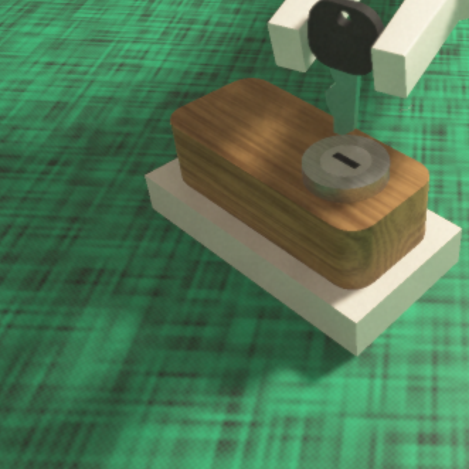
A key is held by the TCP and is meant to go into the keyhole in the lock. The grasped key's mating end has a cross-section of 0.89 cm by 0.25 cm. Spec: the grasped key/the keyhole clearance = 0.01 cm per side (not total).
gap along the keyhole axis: 11.5 mm

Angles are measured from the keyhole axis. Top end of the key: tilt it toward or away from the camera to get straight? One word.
away

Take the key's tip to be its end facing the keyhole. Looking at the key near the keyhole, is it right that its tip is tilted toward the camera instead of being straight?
No

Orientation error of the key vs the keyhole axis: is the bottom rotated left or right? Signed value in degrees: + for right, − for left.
-4

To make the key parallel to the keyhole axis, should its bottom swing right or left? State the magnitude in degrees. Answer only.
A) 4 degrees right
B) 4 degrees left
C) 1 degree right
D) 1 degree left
A
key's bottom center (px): (340, 131)
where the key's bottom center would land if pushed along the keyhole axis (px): (341, 163)

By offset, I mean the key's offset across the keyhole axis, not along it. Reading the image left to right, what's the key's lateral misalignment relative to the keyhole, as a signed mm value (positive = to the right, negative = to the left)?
-1.5 mm

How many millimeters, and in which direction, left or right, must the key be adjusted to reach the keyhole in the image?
1.5 mm, right

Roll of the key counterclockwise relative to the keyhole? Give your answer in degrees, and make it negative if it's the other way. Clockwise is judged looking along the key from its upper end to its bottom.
18
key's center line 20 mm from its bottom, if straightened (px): (338, 69)
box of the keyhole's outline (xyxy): [331, 151, 361, 169]
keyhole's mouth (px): (346, 160)
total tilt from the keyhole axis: 5 degrees
